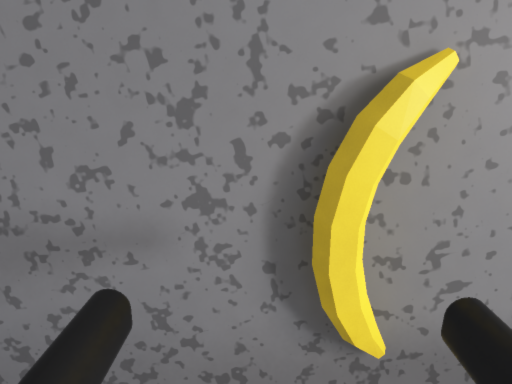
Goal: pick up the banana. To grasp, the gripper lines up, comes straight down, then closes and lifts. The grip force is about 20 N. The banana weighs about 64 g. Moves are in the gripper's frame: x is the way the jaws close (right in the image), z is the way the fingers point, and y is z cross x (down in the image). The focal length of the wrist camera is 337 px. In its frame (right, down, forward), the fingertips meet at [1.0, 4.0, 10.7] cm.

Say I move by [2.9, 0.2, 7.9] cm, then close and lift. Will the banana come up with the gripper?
Yes.

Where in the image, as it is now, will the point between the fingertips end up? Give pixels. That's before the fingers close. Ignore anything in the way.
[329, 230]

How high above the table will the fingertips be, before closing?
0.7 cm

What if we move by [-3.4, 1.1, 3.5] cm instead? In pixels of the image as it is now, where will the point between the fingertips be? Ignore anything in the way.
[200, 285]

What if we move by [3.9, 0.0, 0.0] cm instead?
[410, 321]

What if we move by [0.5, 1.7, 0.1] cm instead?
[298, 362]

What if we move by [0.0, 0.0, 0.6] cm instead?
[285, 306]

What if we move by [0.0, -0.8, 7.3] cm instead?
[276, 216]

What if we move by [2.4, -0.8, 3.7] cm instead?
[337, 247]

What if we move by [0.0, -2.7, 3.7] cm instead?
[282, 202]
